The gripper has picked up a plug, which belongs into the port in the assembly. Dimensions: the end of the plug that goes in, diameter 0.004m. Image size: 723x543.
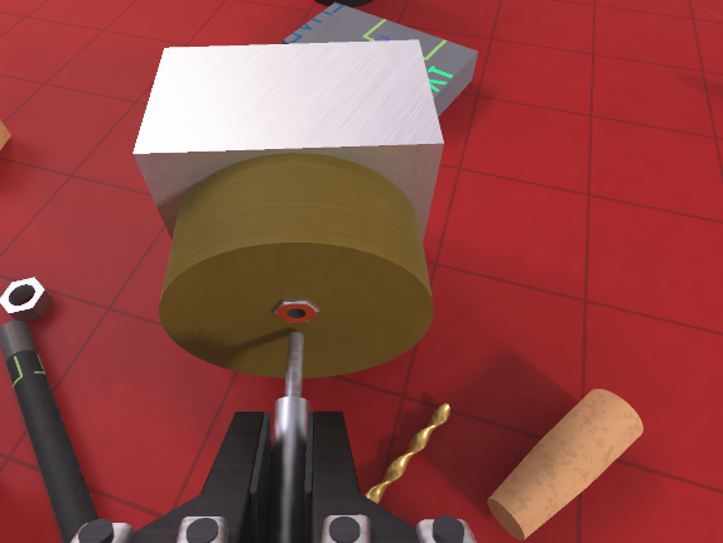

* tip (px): (296,334)
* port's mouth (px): (296,313)
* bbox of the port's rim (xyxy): [286, 308, 305, 318]
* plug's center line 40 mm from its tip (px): (287,508)
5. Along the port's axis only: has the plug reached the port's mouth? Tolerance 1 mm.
yes
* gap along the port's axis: 0.2 mm
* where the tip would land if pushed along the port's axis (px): (296,333)
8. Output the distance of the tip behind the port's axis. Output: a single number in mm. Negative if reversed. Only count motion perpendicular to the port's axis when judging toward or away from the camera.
10.0
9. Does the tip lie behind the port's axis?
yes
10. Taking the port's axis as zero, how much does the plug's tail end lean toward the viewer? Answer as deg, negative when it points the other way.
1
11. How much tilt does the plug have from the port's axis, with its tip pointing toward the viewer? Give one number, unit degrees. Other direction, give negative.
-1
